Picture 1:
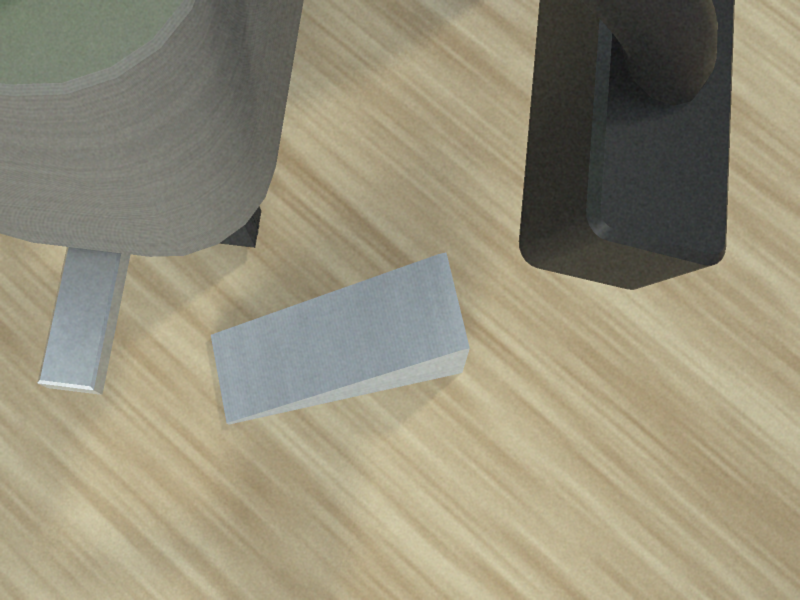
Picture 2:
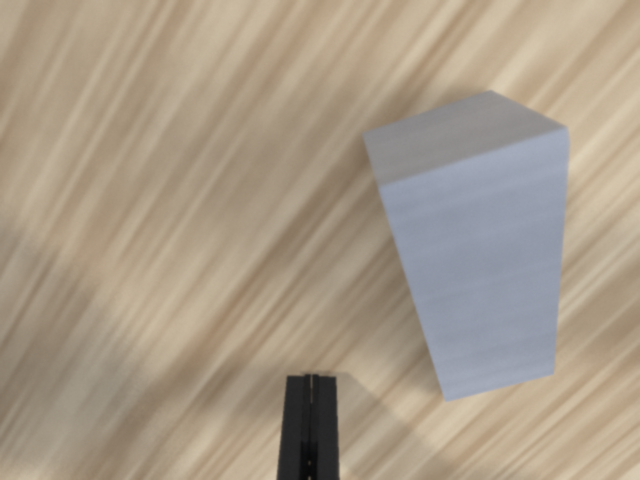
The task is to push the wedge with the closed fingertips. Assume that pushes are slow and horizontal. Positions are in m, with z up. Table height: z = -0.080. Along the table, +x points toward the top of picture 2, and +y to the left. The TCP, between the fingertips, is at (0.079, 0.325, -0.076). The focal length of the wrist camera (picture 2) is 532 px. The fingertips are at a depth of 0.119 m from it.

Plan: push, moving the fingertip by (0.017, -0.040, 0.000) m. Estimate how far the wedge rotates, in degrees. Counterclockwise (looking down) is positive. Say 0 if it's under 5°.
33

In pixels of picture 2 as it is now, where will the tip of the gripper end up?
(503, 343)

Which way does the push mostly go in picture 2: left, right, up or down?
right
